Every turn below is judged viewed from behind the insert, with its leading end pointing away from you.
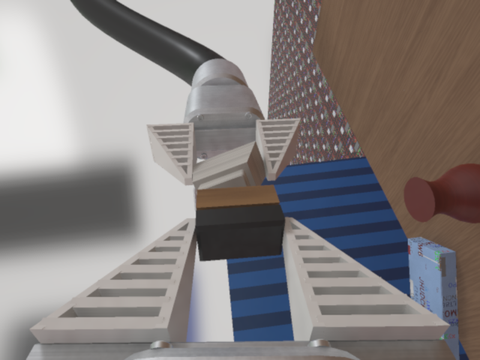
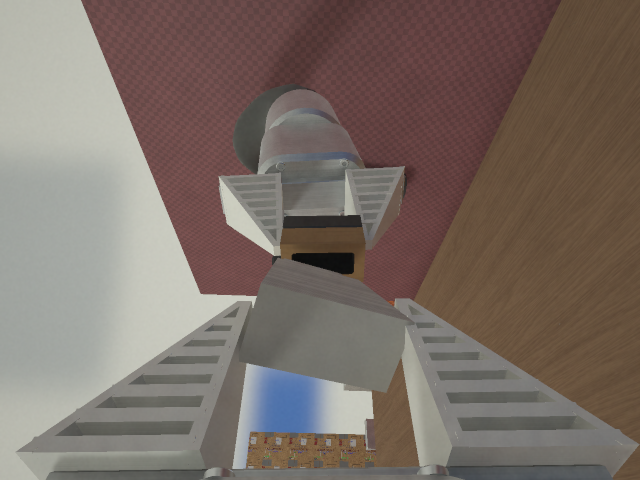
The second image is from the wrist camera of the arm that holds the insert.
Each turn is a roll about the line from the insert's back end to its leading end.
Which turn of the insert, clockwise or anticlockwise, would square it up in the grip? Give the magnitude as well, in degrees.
19° anticlockwise
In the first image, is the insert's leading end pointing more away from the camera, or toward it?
toward
